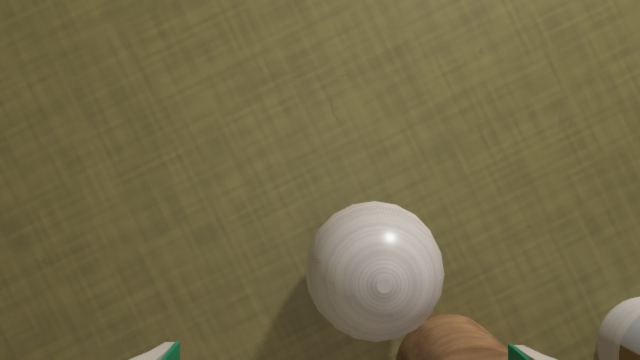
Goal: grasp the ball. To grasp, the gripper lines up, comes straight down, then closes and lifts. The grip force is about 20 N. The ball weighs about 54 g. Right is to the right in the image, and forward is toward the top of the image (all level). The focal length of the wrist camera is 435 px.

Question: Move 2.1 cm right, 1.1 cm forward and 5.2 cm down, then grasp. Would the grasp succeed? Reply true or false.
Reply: true

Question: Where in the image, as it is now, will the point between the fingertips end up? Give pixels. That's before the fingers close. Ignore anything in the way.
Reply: [385, 277]

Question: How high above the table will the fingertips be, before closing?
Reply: 2.3 cm
